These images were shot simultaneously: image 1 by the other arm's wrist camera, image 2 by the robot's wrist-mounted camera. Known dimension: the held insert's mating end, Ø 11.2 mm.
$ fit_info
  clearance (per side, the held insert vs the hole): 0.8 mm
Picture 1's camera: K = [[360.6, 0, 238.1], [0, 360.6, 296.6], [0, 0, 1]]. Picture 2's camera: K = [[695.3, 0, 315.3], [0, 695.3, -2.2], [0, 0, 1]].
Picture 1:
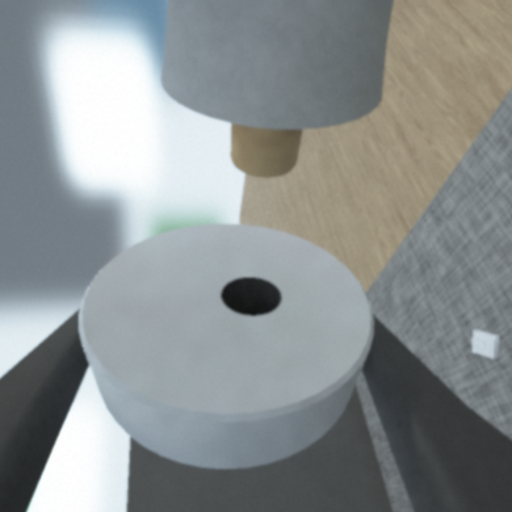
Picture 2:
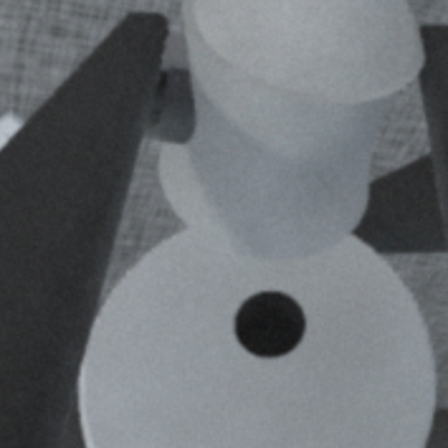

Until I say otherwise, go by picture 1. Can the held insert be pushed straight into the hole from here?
Not yet. Tilt the held insert's tail end 9.6 degrees away from the camera, pivoting on its tip. Shift the held insert 0.0034 m towards the camera. Then push it straight in.
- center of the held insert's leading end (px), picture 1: [263, 160]
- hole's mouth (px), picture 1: [251, 295]
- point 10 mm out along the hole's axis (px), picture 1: [254, 254]
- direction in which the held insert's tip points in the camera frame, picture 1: [-0.04, 0.65, 0.76]
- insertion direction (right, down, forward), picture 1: [-0.03, 0.76, 0.64]
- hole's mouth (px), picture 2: [270, 323]
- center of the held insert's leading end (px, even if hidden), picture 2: [251, 221]
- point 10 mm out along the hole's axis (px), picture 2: [271, 289]
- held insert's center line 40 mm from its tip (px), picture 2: [307, 15]
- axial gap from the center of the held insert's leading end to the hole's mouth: 0.0266 m
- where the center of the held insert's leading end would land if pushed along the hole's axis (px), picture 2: [251, 319]
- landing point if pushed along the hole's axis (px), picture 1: [253, 285]
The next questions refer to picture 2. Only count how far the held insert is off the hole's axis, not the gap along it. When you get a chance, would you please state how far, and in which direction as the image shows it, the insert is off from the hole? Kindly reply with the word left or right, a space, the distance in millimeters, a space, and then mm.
left 3.3 mm
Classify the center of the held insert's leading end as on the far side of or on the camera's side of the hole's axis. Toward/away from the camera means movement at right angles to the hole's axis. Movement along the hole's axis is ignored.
far side
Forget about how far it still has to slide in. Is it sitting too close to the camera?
No
